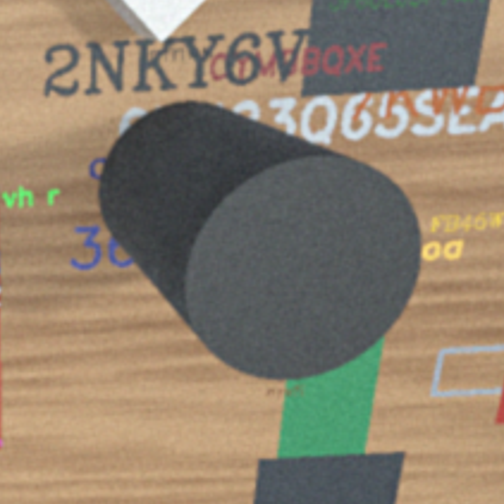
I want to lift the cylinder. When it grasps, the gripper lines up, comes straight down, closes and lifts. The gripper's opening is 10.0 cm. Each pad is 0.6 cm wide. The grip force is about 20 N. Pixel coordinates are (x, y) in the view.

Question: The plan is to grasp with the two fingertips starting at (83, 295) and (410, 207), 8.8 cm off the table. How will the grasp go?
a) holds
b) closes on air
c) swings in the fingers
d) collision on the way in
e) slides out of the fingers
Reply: a
